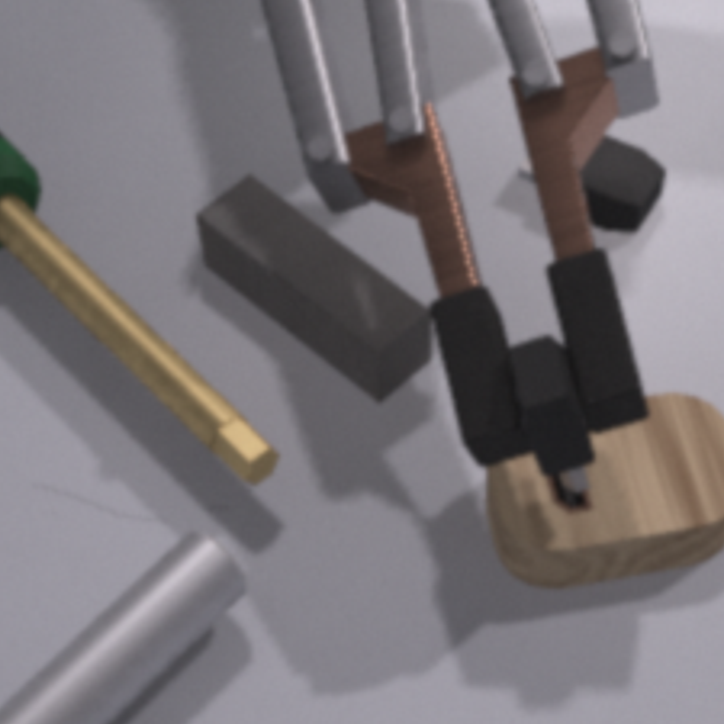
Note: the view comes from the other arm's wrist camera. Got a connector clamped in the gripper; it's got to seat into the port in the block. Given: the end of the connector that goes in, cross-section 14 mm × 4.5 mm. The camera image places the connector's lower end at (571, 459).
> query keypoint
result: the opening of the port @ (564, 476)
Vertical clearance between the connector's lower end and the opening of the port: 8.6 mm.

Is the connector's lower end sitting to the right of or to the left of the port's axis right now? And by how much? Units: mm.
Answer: 0.8 mm right

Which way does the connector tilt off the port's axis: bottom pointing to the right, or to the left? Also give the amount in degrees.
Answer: 15° right

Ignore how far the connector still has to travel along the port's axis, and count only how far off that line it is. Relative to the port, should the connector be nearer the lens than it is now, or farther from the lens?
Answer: Farther

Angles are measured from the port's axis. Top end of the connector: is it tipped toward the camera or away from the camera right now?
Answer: toward

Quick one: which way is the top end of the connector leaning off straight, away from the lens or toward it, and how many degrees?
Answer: Toward the lens, 5°

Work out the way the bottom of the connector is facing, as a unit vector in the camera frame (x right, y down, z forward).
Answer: [0.28, 0.36, 0.89]

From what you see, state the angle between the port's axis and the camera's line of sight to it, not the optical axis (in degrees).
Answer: 35

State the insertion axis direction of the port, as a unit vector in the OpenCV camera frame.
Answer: [0.01, 0.43, 0.90]

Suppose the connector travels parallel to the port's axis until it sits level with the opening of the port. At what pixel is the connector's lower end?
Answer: (567, 487)

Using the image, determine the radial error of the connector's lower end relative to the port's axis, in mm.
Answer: 2.6
